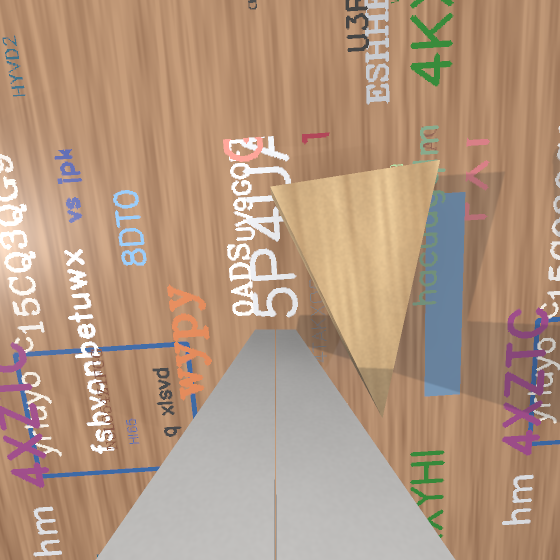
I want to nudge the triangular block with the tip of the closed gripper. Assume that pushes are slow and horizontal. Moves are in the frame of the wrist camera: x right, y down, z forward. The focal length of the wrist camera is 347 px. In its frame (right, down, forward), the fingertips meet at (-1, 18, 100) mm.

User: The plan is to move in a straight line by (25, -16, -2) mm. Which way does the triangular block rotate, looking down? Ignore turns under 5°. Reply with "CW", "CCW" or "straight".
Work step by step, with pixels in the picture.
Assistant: The push goes from (275, 341) to (363, 286).
In the picture, it goes mostly right.
The center of mass is at (348, 254). Projected to the push's height, it's at (344, 252).
The push's line passes below the center of mass.
Pushing right, below the center of mass, turns it counterclockwise.
Answer: CCW

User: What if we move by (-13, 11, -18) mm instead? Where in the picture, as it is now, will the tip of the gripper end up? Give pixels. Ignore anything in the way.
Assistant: (220, 399)

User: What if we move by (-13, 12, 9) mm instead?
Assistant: (234, 375)

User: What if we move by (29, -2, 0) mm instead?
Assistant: (375, 335)

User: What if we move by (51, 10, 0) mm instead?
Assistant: (451, 374)
